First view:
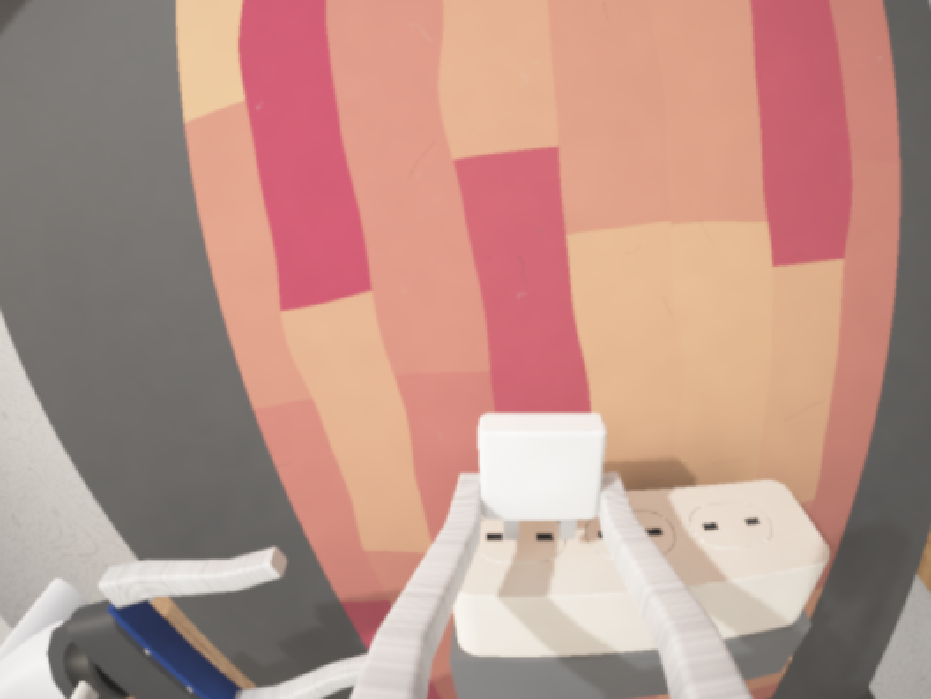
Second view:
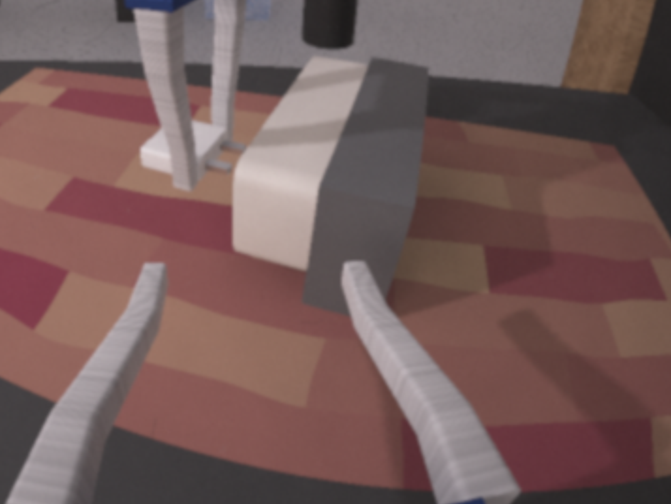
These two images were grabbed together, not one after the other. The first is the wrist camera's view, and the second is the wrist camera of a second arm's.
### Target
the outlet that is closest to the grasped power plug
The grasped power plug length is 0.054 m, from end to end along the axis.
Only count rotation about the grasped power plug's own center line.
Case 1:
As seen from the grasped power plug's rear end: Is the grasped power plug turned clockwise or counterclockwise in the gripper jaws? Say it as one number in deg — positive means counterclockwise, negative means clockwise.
0

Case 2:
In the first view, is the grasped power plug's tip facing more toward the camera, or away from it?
away
